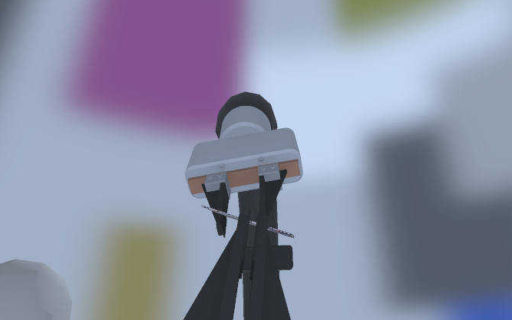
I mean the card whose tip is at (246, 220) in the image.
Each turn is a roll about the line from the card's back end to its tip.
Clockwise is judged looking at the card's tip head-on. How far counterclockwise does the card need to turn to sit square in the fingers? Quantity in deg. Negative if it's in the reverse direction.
27
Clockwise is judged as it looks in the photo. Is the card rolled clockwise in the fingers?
Yes
